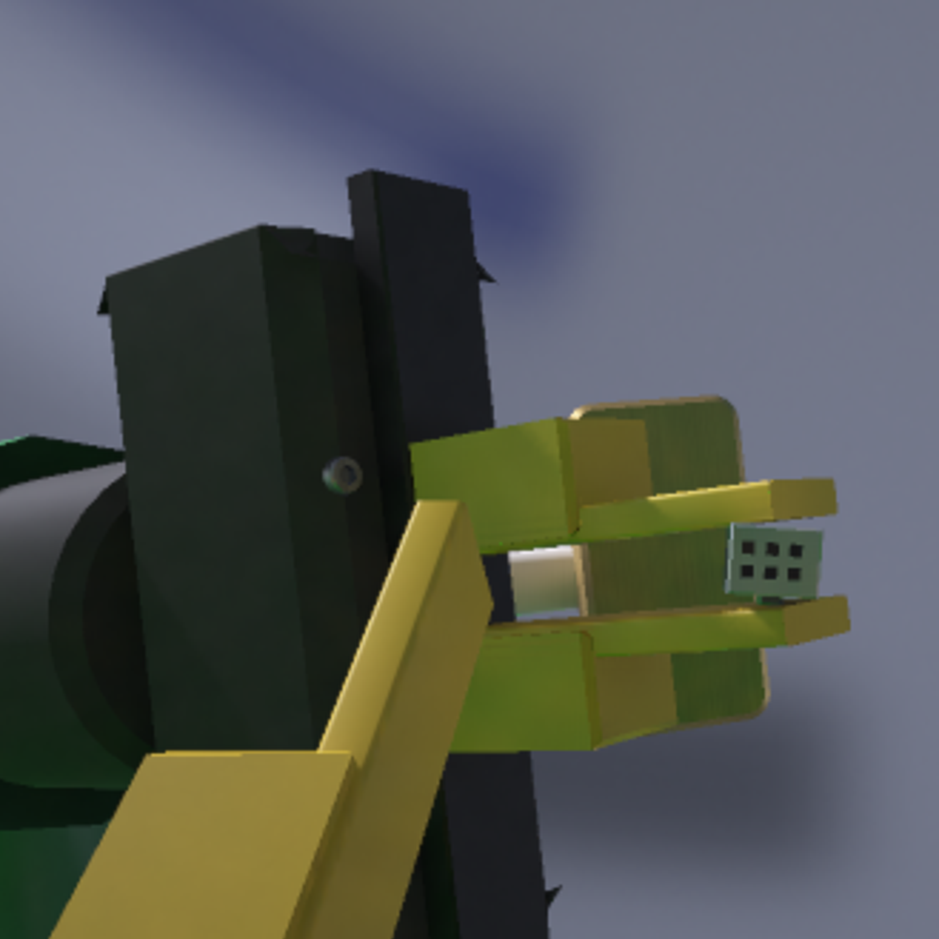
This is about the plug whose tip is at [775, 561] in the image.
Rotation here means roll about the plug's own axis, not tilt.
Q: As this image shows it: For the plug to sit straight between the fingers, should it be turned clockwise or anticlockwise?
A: anticlockwise
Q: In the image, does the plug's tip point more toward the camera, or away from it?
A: toward
